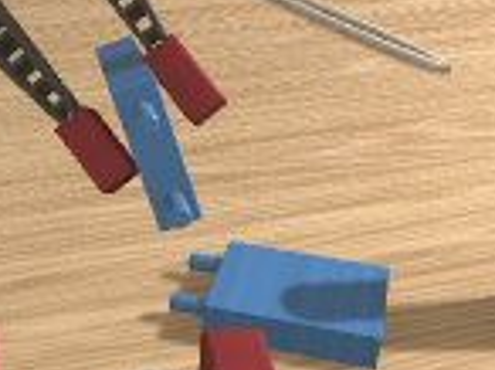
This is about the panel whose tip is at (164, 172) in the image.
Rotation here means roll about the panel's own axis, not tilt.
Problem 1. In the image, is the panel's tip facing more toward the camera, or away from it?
toward
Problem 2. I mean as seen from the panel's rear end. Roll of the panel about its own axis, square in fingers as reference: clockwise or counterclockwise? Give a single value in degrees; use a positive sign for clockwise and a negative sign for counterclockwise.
-19
